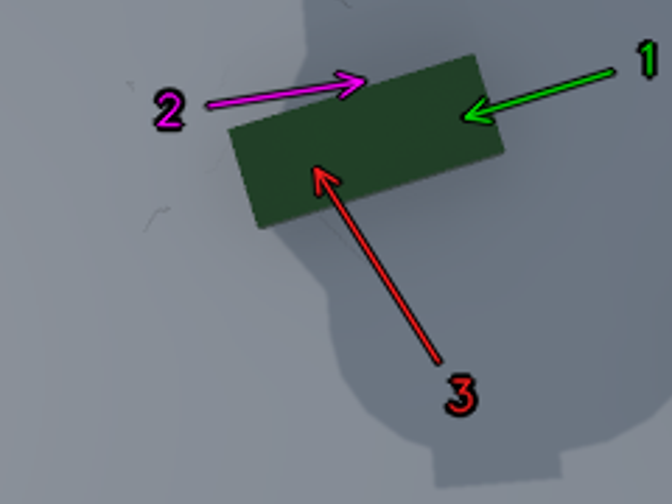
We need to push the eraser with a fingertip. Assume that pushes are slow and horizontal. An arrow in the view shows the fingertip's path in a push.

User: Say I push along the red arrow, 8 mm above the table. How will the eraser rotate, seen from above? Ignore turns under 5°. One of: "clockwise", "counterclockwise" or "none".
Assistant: clockwise

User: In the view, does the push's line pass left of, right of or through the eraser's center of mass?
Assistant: Left of it

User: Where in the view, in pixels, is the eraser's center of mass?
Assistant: (366, 142)

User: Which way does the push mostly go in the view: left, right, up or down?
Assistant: up

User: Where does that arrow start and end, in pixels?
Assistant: From (438, 361) to (316, 169)
